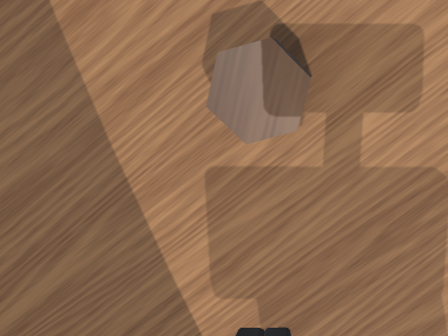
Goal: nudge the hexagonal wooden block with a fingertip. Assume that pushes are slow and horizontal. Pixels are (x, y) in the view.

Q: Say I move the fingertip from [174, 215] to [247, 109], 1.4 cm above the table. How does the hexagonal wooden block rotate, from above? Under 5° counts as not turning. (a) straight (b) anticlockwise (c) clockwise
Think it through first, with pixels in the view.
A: In the view, it goes mostly up.
The center of mass is at [261, 90].
The push's line passes through the center of mass.
Pushing up, through the center of mass, slides it with almost no turn.
Answer: a
